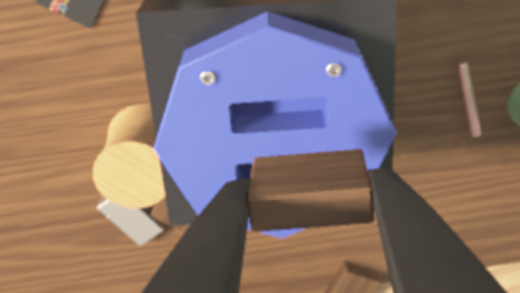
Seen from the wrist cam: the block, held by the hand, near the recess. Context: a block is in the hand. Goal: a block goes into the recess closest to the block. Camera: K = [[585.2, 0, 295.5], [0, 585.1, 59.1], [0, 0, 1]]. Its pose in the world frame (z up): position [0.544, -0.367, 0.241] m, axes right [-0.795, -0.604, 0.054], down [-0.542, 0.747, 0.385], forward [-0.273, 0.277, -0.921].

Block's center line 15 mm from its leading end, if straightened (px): (314, 203)
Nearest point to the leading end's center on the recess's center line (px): (282, 162)
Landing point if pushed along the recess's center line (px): (302, 120)
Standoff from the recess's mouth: 25.2 mm
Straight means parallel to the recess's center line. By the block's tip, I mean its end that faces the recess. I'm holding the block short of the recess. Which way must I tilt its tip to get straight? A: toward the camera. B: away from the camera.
A
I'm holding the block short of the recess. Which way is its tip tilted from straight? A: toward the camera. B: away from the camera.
B
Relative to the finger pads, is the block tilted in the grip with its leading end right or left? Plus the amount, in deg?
0°
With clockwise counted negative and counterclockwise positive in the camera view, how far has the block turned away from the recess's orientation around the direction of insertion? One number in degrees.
+2°
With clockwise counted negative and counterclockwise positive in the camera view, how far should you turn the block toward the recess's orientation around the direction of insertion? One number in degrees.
-2°
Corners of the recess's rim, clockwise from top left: (228, 103), (328, 96), (329, 127), (231, 134)
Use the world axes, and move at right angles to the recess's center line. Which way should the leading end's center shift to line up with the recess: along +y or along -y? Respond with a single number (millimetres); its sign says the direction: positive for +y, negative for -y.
2.8
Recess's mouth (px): (279, 115)
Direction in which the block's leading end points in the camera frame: [0.00, -0.29, 0.96]
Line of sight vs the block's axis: 27°
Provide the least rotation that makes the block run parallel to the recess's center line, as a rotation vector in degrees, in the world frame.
[-3, -6, 0]
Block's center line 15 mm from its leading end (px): (310, 197)
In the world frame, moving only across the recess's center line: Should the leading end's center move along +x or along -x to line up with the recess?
+x
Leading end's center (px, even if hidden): (309, 167)
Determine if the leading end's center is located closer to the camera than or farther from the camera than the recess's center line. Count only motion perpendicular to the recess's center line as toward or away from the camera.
Farther
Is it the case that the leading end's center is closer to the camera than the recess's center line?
No
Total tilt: 7°
